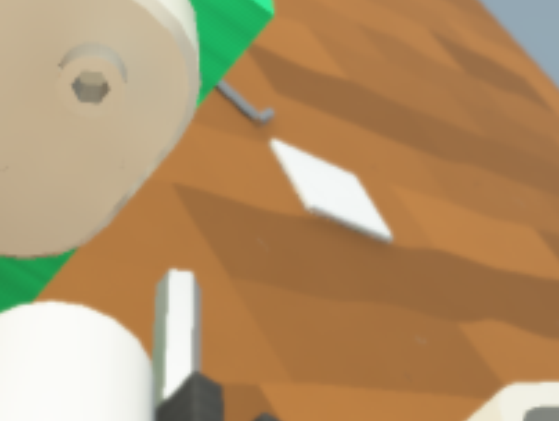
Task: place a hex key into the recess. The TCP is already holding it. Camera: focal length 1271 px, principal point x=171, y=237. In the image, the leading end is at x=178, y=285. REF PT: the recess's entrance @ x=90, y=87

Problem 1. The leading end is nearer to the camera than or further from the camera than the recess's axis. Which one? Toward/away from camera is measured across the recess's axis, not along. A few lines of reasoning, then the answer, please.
Leading end at x=178, y=285, recess at x=90, y=87
Gap along the axis ≈ 28.8 mm
Pushed straight in, it lands at x=177, y=108
Its miss has a component of 15.8 px further from the camera
Scale that way ≈ 9.95 px/mm
Offset = 15.8 / 9.95 = 1.6 mm
Answer: Further

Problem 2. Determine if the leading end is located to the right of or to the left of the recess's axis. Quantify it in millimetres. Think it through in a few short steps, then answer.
Leading end at x=178, y=285, recess at x=90, y=87
Gap along the axis ≈ 28.8 mm
Pushed straight in, it lands at x=177, y=108
Its miss has a component of 87.5 px to the right
Scale that way ≈ 10.98 px/mm
Offset = 87.5 / 10.98 = 8.0 mm
Answer: 8.0 mm right

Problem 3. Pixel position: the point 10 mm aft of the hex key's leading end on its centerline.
x=176, y=374

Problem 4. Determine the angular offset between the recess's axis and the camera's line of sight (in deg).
26

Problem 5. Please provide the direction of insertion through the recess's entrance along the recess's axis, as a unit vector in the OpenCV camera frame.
[0.00, -0.53, 0.85]

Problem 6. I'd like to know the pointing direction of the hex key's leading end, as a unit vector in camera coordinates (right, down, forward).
[0.02, -0.56, 0.83]
